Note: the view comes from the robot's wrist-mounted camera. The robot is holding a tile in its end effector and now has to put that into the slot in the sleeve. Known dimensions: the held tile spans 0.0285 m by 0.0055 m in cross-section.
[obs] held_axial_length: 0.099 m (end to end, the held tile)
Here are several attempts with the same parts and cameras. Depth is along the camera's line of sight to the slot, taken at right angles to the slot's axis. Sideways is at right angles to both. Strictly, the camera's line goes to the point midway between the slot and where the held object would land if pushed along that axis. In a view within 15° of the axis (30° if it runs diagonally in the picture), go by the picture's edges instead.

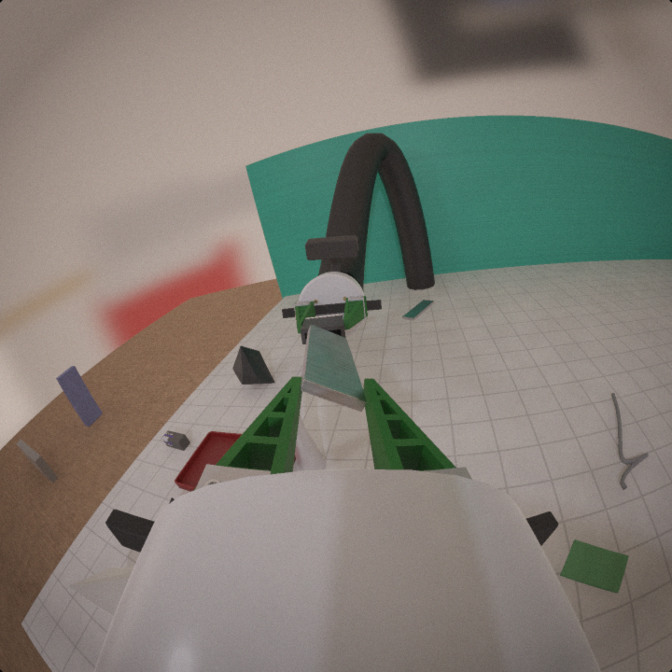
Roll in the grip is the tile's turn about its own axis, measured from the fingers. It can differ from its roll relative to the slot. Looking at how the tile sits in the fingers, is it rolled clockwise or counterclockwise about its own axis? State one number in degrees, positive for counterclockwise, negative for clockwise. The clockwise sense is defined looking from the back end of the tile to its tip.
-21

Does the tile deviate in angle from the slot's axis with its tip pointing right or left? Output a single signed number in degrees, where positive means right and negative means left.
-2

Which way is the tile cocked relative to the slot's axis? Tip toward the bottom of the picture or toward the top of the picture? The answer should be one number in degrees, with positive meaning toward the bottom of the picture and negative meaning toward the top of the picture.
0

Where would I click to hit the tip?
[327, 334]

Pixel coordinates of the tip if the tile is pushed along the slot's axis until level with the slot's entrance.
[327, 328]

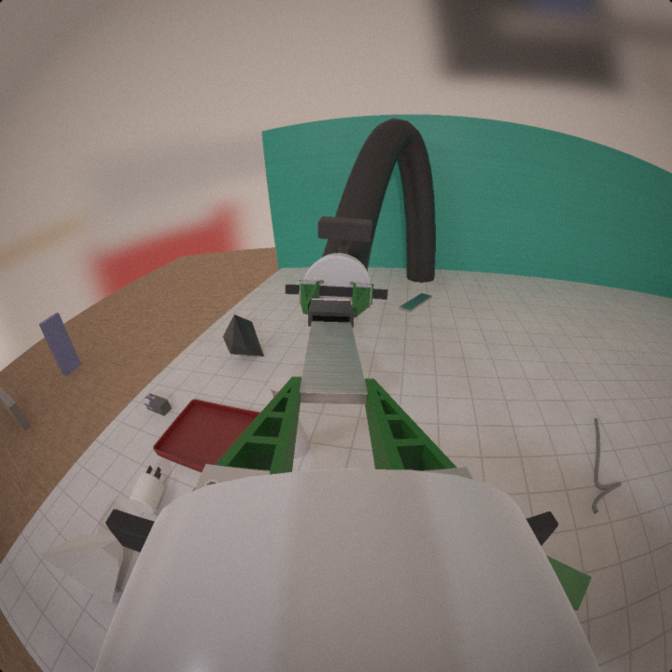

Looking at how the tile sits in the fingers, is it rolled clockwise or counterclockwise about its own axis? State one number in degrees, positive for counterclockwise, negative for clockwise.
0

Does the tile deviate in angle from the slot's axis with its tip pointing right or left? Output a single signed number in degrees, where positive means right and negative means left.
0

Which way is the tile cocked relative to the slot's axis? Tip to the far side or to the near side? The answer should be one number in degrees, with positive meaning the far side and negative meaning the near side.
0

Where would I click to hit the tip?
[331, 325]

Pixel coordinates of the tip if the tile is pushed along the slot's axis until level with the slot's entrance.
[330, 319]

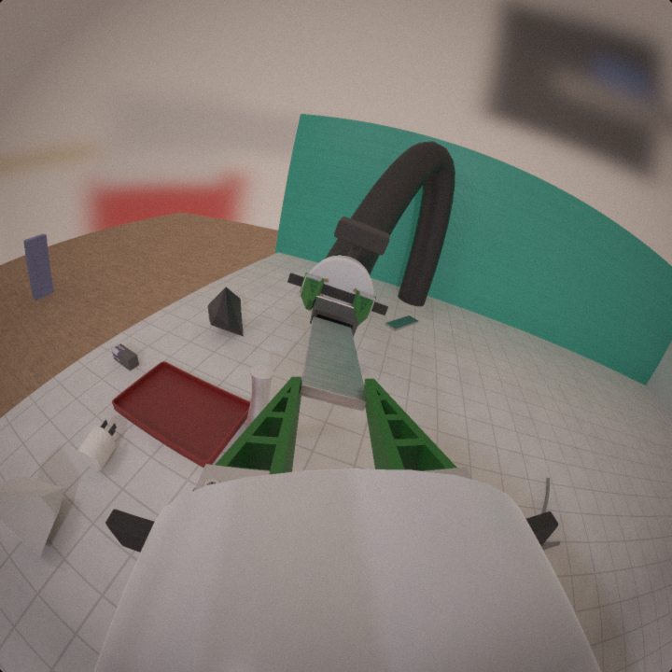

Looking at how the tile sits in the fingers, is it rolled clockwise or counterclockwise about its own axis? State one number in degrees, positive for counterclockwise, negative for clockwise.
-15

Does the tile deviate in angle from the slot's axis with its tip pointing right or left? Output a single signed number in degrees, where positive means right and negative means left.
0

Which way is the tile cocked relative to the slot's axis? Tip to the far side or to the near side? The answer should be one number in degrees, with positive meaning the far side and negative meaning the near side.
1

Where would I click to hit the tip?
[331, 325]

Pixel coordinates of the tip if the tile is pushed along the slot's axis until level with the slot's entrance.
[331, 321]

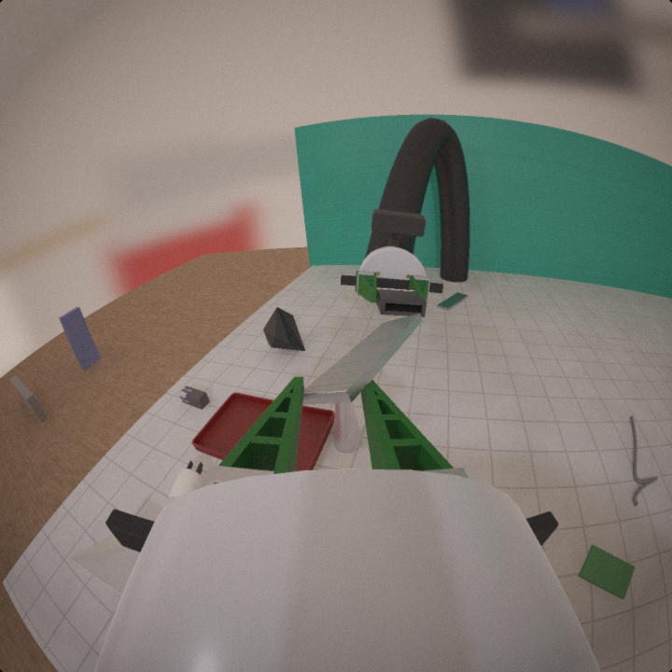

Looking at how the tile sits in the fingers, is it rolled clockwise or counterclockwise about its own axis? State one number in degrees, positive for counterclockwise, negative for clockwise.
29

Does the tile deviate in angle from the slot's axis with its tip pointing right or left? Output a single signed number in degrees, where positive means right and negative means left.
29

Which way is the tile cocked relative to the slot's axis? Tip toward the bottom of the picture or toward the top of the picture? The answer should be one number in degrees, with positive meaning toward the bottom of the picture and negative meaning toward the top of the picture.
-5

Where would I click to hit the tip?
[402, 321]

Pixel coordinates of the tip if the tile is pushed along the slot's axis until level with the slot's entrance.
[397, 312]

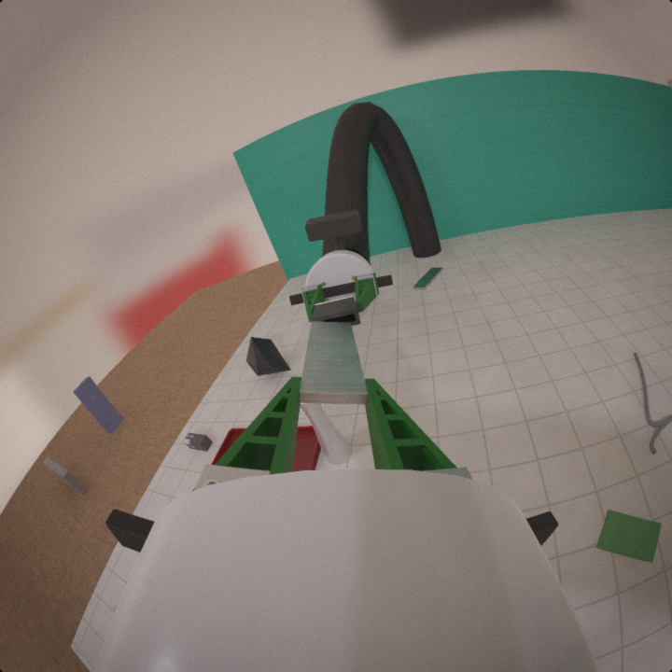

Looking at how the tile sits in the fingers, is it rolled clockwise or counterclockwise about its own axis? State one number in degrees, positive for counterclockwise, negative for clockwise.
0

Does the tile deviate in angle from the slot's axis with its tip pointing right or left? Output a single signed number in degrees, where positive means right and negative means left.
-1

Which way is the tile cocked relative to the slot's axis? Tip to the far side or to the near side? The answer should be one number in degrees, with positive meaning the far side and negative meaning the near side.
0

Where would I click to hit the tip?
[331, 325]

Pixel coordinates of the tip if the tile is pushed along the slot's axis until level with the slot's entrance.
[331, 322]

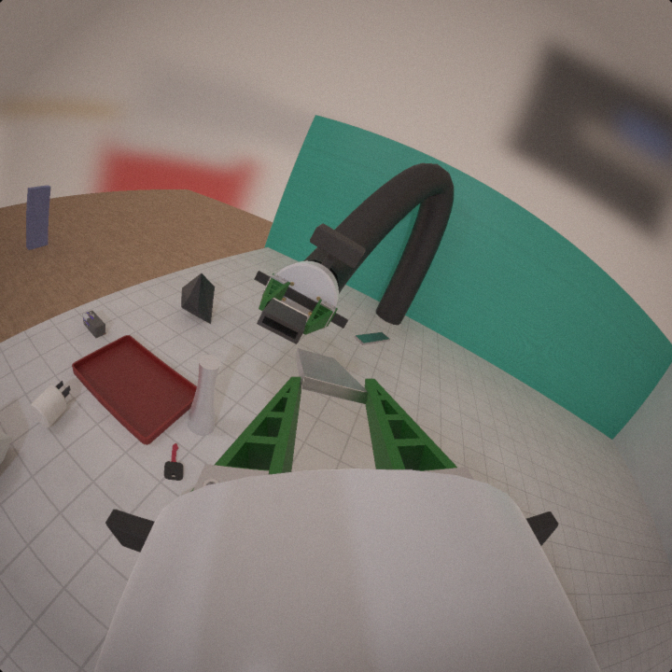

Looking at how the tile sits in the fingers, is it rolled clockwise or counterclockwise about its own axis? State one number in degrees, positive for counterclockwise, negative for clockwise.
-15

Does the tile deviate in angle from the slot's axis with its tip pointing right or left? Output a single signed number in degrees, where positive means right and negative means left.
-3

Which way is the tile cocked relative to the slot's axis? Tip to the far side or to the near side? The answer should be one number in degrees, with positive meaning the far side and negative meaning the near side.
17

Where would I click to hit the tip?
[314, 356]

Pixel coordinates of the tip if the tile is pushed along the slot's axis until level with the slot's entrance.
[315, 350]

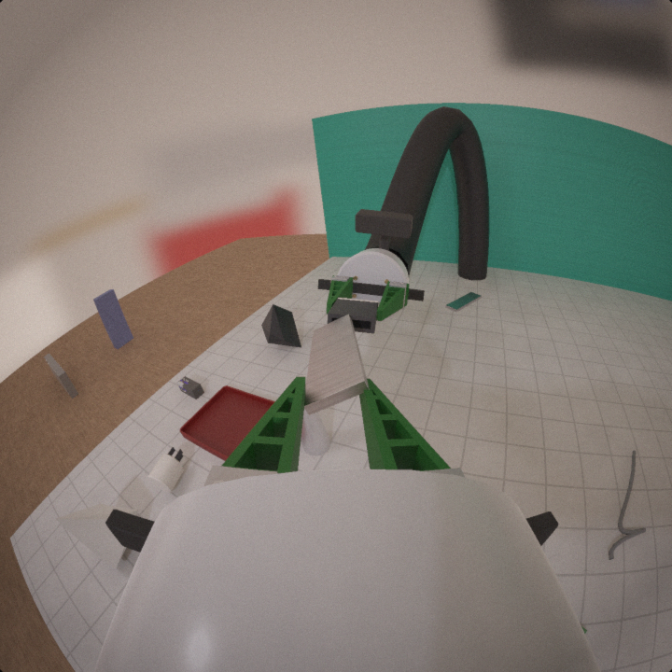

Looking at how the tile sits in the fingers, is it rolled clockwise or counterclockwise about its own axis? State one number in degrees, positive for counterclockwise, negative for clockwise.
28

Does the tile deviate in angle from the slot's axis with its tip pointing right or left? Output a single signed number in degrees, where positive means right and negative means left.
-10

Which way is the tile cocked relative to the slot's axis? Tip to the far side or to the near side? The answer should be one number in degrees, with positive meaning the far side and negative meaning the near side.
7

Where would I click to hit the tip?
[332, 325]

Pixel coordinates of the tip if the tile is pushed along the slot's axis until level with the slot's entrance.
[333, 323]

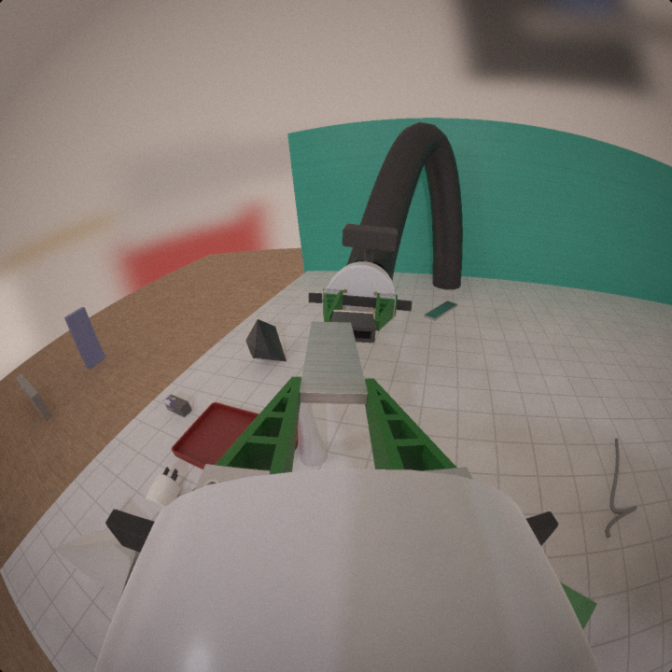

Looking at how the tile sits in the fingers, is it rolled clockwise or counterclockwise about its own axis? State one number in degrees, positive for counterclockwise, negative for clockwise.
0

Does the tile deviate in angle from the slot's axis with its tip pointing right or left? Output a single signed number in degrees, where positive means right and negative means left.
-5

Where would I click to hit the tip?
[331, 325]

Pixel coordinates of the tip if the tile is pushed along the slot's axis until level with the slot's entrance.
[332, 322]
